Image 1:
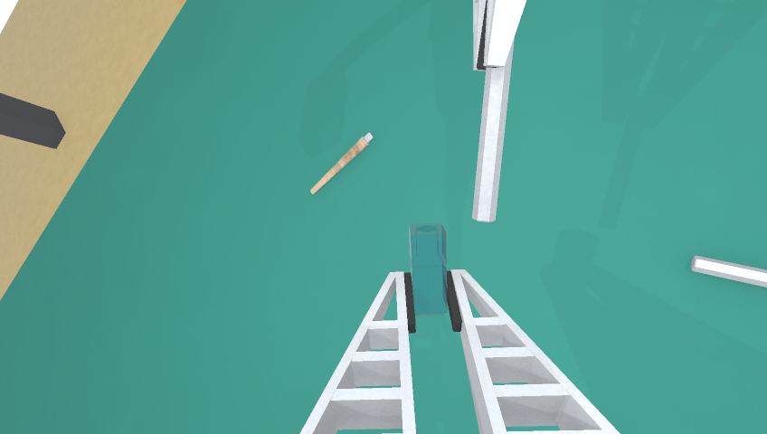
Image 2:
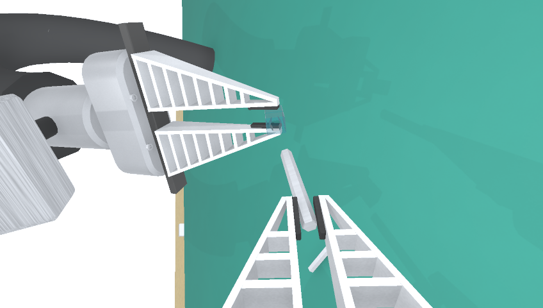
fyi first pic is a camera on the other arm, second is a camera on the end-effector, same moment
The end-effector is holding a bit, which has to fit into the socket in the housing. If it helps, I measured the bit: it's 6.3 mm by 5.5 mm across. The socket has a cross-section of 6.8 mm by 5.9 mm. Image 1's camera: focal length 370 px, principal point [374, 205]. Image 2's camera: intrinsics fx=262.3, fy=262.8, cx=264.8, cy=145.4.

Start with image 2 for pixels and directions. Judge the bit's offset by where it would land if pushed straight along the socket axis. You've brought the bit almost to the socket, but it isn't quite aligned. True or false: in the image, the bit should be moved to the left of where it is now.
True

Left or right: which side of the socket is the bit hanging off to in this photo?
right

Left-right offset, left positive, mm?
-2.4 mm

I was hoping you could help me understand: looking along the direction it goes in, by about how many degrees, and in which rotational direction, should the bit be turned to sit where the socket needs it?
13.7° clockwise

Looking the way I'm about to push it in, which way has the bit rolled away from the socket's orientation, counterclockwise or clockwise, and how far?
Counterclockwise, 13.7°.

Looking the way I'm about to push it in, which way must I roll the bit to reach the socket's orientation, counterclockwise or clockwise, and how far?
Clockwise, 13.7°.

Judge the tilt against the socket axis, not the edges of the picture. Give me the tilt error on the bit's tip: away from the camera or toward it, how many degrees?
Toward the camera, 6.5°

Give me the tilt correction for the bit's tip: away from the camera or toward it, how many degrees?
Away from the camera, 6.5°

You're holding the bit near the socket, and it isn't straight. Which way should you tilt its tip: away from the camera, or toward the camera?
away

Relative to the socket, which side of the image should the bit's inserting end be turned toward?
Right

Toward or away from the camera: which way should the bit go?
Toward the camera

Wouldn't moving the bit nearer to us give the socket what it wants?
Yes
